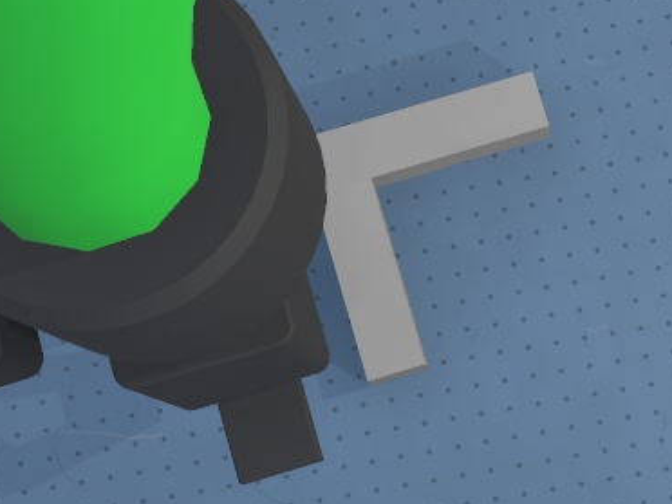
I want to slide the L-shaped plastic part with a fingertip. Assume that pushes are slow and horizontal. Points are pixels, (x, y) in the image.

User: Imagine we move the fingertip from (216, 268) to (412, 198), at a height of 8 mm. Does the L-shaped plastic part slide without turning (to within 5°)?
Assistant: Yes.
